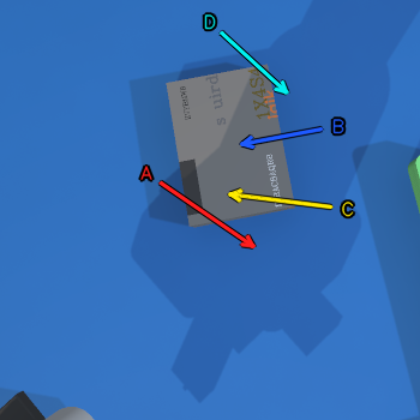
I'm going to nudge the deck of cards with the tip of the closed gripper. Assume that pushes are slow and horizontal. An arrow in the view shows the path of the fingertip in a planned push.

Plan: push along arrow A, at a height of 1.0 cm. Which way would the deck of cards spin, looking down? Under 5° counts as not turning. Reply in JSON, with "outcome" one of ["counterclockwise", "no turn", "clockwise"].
{"outcome": "counterclockwise"}
